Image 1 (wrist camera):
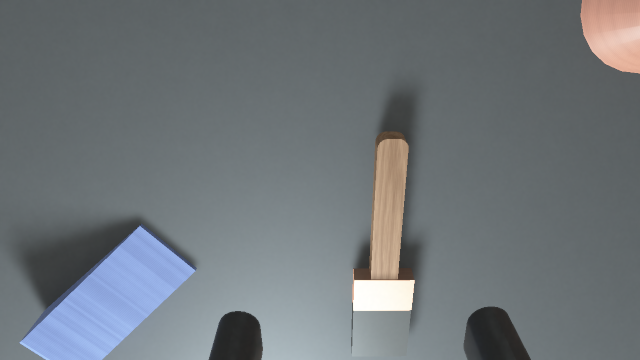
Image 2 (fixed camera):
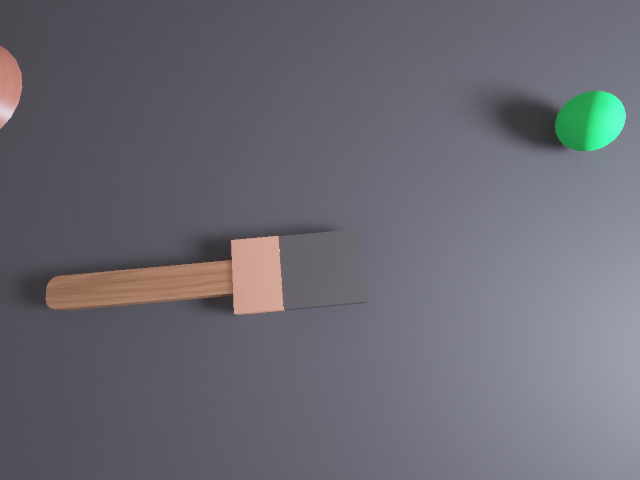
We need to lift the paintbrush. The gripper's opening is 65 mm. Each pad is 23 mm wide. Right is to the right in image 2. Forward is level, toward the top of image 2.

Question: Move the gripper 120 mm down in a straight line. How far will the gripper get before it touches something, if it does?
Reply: All the way
